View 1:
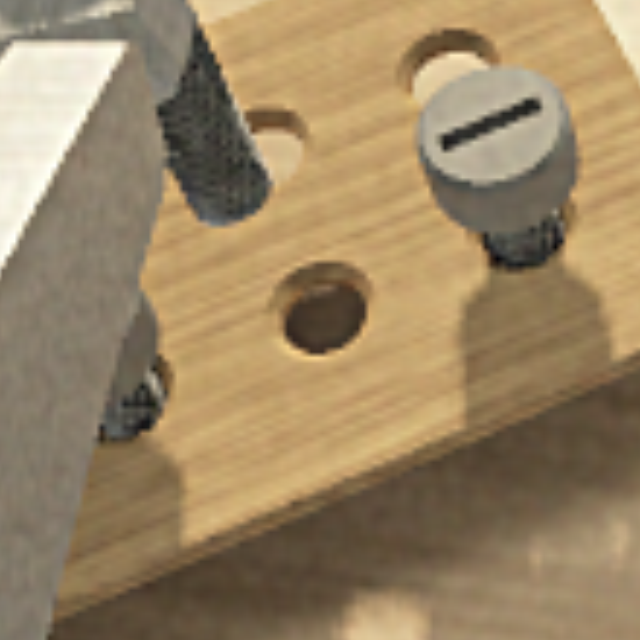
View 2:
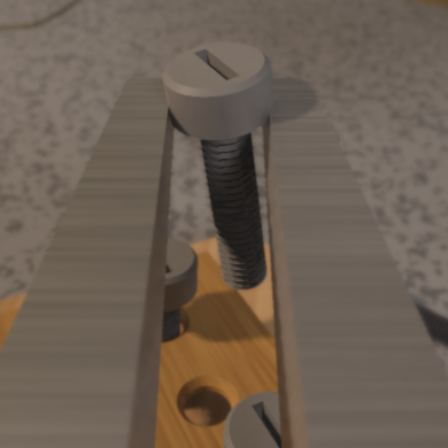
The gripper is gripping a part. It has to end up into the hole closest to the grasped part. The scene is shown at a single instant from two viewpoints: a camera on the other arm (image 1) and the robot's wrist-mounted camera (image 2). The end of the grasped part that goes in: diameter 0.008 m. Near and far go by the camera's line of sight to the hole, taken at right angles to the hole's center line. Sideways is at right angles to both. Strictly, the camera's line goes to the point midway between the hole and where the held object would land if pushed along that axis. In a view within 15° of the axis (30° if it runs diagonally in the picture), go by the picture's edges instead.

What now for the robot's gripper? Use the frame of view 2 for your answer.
Swing the part's tail end 8° right and 6° away from the camera, pivoting on its leading end. Move the part 5.9 mm left and 0.7 mm toward the camera. Then slide it straight in.
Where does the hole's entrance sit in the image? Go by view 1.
[320, 309]
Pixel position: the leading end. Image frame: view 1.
[232, 194]
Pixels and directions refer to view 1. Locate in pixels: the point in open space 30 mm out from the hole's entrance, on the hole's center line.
[237, 137]
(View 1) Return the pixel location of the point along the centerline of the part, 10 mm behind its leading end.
[192, 116]
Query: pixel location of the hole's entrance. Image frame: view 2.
[207, 400]
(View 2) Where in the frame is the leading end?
[244, 274]
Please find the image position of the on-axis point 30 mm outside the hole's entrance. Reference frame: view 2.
[209, 273]
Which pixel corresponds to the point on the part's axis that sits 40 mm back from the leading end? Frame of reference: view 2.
[216, 66]
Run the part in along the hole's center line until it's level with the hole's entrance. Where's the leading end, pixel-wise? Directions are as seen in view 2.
[239, 398]
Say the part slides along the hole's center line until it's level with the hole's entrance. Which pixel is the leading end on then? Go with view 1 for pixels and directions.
[317, 360]
